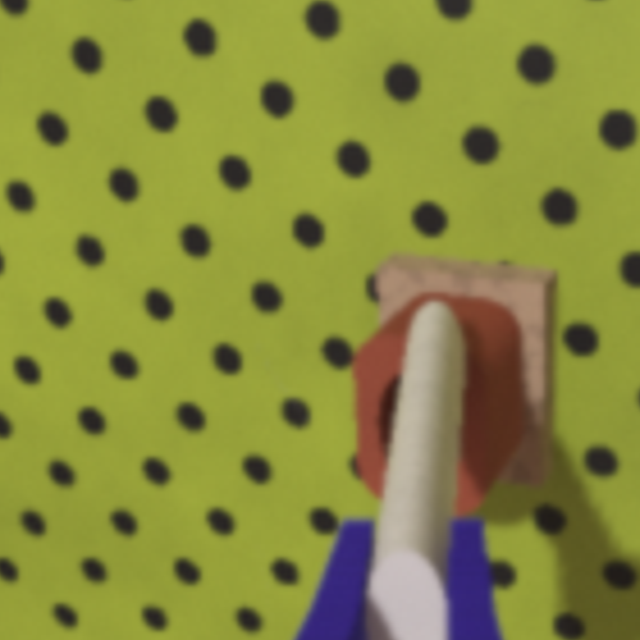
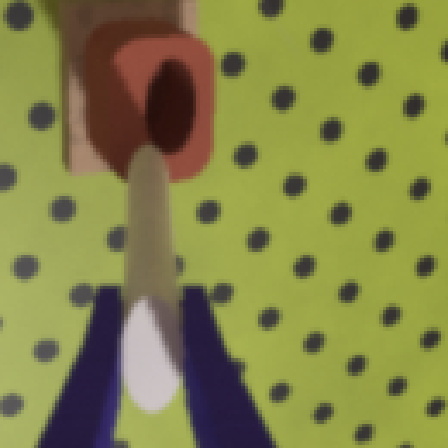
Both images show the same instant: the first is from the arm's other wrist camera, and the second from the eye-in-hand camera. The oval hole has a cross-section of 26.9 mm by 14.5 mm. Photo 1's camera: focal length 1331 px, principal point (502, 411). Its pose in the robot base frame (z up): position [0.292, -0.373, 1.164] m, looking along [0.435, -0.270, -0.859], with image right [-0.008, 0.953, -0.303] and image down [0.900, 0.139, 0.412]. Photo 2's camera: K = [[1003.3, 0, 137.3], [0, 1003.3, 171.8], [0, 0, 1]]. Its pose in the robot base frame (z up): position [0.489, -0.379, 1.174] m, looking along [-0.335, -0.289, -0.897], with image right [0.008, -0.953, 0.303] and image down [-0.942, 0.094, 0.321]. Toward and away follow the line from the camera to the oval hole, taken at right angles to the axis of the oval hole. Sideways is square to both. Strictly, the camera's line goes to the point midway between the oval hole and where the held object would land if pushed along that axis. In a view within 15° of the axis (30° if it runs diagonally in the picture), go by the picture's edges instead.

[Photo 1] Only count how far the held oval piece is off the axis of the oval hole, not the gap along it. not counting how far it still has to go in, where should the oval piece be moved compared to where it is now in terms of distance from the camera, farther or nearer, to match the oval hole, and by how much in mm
farther, 21 mm
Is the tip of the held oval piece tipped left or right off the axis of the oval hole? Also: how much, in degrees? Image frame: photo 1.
14° left
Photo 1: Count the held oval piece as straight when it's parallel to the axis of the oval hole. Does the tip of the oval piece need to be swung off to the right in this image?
Yes.
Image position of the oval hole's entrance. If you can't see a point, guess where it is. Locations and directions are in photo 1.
(410, 431)
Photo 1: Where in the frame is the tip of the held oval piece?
(436, 357)
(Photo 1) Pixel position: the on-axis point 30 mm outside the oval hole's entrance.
(353, 498)
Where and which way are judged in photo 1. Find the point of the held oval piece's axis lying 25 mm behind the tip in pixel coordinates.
(429, 413)
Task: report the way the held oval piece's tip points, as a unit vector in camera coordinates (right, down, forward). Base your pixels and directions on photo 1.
[0.00, -0.45, 0.90]
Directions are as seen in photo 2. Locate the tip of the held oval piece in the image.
(147, 187)
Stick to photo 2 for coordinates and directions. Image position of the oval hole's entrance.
(171, 107)
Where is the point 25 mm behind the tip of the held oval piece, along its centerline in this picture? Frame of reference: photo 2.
(148, 222)
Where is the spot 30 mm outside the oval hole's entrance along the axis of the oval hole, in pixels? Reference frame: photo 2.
(213, 140)
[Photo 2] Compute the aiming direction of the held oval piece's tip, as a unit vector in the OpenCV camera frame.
[0.00, -0.32, 0.95]
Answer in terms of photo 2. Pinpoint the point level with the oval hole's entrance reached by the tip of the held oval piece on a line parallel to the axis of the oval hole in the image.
(142, 181)
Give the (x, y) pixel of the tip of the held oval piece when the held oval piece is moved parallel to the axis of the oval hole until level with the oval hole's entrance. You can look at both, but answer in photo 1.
(444, 347)
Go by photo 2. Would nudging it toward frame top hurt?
No
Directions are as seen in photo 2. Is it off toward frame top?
No
